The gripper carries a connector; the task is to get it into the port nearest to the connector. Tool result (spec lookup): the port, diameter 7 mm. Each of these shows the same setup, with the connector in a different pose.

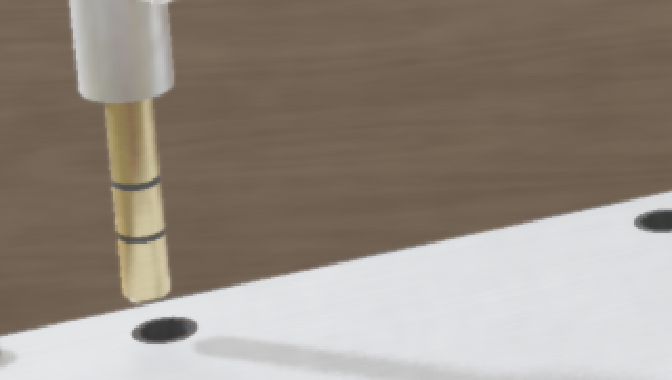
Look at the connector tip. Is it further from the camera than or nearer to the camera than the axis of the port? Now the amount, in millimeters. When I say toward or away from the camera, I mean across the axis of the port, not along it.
1.4 mm nearer
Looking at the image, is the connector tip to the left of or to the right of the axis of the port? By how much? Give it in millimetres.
1.9 mm left
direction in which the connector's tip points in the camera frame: [0.06, 0.95, 0.29]

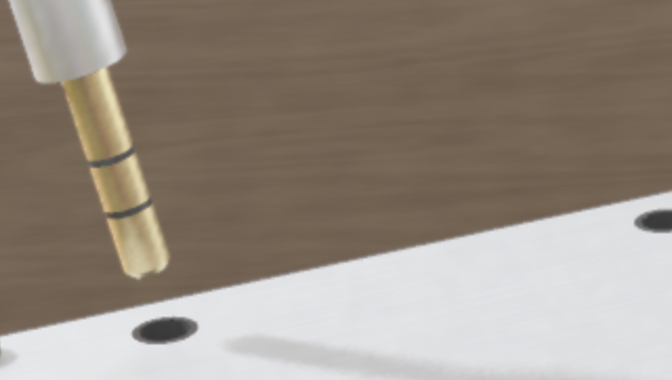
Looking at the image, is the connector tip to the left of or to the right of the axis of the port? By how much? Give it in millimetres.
1.2 mm left
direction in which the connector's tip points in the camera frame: [0.28, 0.93, 0.24]
